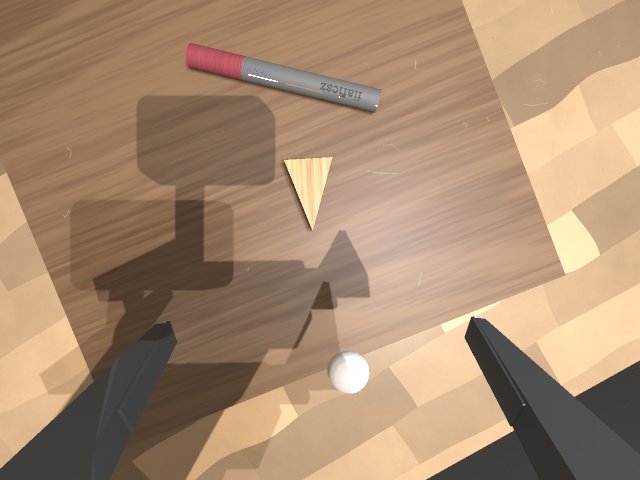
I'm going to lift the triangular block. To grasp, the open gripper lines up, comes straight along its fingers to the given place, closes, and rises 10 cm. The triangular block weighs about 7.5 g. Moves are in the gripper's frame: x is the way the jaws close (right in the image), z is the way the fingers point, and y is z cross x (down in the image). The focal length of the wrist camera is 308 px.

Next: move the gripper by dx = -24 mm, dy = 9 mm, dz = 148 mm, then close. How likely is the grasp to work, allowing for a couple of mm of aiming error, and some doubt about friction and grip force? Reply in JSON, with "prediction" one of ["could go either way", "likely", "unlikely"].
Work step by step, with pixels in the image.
Open fingertips: (223, 184) and (347, 183)
Their height above the table: 7 mm
Way in: clear.
The fingers overlap it by 10 mm from their tips.
Width at the pads: 27 mm
Once gripped, the pads press on it about 20° from head-on.
Weight: about 7.5 g
Center of mass: (310, 184)
The pads can hold that.
Answer: {"prediction": "likely"}
